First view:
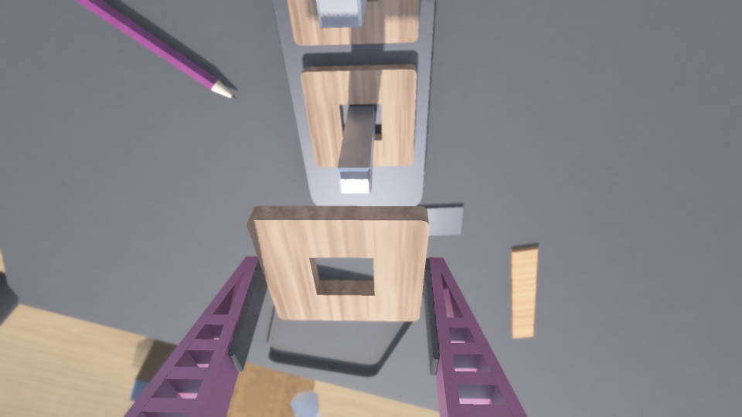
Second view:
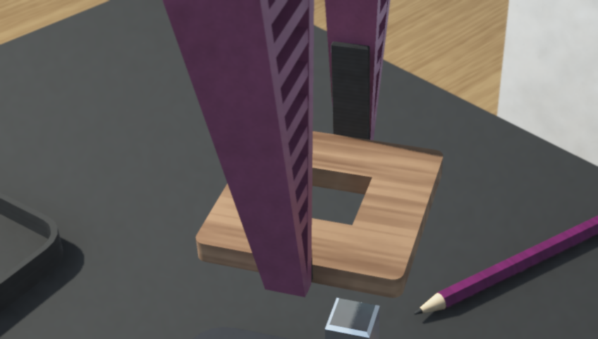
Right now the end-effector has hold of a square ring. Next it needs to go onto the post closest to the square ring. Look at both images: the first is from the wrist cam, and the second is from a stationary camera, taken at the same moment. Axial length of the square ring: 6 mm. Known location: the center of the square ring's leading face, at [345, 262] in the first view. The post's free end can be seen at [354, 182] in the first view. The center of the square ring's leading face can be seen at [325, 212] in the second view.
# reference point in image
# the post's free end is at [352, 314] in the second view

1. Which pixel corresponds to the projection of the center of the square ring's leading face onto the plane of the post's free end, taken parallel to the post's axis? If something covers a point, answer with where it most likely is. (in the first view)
[352, 197]
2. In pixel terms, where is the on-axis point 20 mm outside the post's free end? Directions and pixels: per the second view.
[352, 259]
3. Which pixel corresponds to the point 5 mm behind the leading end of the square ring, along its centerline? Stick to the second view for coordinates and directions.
[325, 197]
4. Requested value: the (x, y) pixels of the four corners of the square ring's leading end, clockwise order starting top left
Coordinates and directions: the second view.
[264, 141], [443, 169], [400, 300], [195, 260]
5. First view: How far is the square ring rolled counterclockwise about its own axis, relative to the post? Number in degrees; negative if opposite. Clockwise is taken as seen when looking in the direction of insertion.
-1
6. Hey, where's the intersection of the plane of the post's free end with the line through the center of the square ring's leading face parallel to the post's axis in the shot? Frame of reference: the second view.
[327, 306]
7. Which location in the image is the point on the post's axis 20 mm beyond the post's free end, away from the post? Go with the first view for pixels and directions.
[350, 219]
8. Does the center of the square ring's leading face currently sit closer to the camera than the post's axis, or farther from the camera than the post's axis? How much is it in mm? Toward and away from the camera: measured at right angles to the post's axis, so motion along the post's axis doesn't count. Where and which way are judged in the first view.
Farther, 7.3 mm
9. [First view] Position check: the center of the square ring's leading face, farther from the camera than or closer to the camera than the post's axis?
Farther
